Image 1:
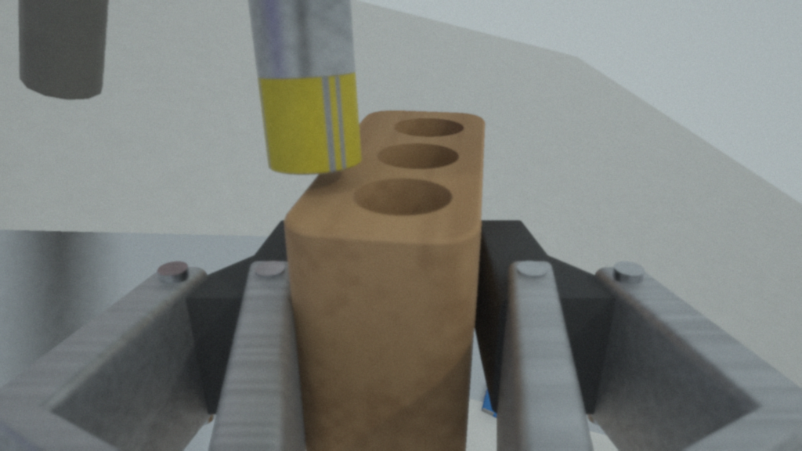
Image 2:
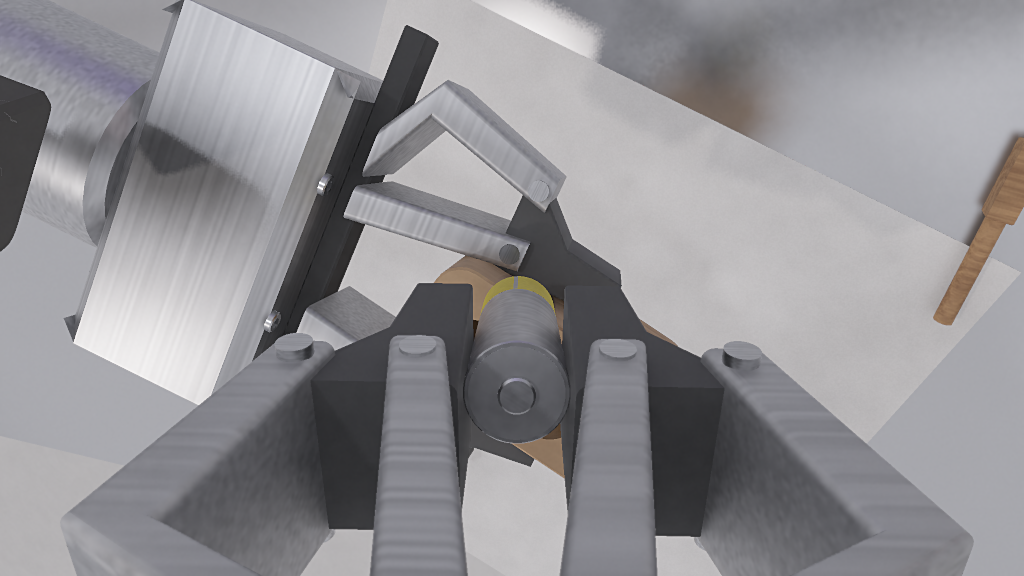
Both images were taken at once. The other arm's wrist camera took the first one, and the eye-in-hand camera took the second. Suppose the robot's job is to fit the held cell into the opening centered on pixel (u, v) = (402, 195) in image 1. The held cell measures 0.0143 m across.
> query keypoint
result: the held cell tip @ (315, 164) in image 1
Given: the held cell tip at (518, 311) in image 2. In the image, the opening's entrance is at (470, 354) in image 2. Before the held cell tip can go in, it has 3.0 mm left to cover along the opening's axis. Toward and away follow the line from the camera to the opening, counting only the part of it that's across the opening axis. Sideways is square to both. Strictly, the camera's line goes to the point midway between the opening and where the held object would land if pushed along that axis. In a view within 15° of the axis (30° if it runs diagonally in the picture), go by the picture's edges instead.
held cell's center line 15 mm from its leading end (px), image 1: (306, 64)
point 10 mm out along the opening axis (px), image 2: (461, 368)
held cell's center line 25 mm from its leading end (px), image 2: (517, 344)
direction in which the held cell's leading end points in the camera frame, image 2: [0.01, -0.19, 0.98]
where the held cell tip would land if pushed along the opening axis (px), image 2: (520, 307)
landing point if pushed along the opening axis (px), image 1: (316, 183)
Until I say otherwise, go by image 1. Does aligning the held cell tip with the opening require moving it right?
yes
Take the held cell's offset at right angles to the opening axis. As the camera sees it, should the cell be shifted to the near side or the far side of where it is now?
the near side
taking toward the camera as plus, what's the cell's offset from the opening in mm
-6.2 mm
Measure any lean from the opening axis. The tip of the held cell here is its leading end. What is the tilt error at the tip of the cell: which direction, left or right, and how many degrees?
Right, 2.1°
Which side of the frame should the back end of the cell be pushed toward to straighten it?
Right
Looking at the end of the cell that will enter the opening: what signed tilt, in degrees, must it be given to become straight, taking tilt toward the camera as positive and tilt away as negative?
-6.1°
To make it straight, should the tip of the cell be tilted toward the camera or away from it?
The tip should be tilted 6.1° away from the camera.
